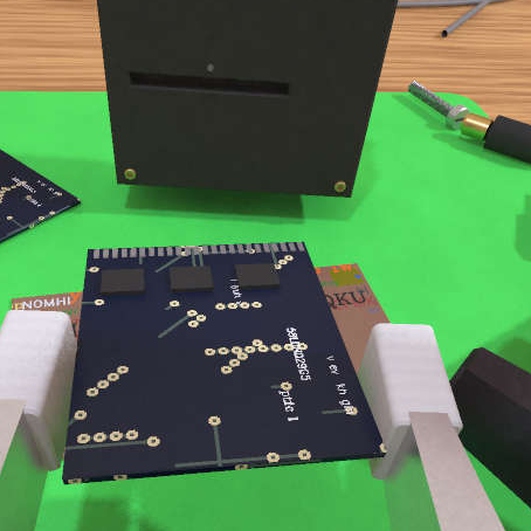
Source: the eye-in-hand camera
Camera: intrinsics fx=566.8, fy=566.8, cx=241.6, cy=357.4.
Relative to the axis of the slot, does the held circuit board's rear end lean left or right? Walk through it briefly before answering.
Leading end at (198, 247)
50 mm back along its center line: (222, 411)
If it were straight, that would be at (183, 429)
The difference has a component of 36.6 px right
At about 5.96 px/mm, that's 36.6 / 5.96 = 6.1 mm
Its rear end leans asin(6.1 / 50) = 7° that way, so its leading end points left
Answer: Right
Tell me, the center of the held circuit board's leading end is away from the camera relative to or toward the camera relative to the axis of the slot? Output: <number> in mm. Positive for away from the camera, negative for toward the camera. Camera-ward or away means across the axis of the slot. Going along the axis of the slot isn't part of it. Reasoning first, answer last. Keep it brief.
Leading end at (198, 247), slot at (210, 84)
Gap along the axis ≈ 83.2 mm
Pushed straight in, it lands at (211, 89)
Its miss has a component of 4.7 px away from the camera
Scale that way ≈ 3.12 px/mm
Offset = 4.7 / 3.12 = 1.5 mm
Answer: 1.5
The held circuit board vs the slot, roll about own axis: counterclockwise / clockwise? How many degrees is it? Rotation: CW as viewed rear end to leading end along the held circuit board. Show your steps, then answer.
Across its leading end, its midline runs from (90, 251) to (301, 244)
Matched to the slot, that would run from (90, 250) to (301, 245)
So it's rolled about 1° counterclockwise
Answer: Counterclockwise, 1 deg
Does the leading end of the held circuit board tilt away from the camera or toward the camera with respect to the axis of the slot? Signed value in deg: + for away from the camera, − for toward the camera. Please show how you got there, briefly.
If it were straight, the held circuit board would be seen about 38° from end-on
It's seen about 33° from end-on
Its rear end leans 38 - 33 = 5° toward the camera, so its leading end points away from the camera
Answer: 5
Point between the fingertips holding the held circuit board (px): (221, 349)
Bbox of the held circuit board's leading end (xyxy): [90, 241, 301, 254]
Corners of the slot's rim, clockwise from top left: (129, 73), (289, 84), (288, 96), (130, 85)
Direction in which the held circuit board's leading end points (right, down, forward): [-0.13, -0.68, 0.72]
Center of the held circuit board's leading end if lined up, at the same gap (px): (195, 242)
